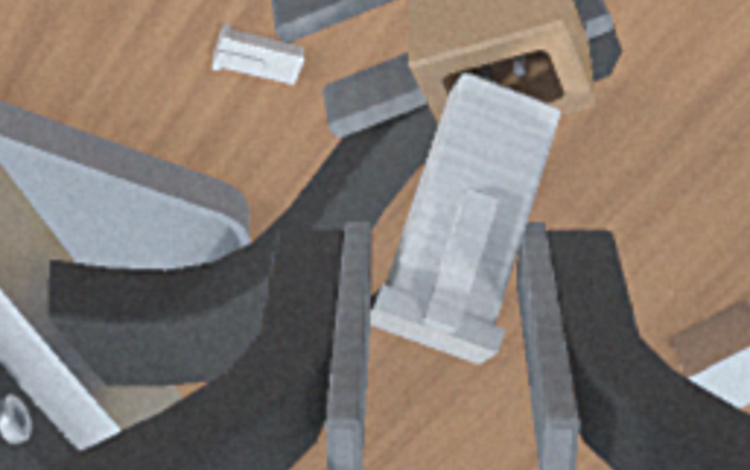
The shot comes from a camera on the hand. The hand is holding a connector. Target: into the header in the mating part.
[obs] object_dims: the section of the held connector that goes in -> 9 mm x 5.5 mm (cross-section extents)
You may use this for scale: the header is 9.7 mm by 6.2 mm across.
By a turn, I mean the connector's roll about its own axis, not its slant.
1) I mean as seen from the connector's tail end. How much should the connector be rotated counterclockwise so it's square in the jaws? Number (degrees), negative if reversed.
13
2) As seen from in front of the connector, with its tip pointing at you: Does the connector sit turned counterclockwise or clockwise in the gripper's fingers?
counterclockwise
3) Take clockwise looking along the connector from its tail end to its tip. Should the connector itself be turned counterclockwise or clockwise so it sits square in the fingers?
counterclockwise
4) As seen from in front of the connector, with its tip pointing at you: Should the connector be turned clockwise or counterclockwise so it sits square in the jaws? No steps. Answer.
clockwise
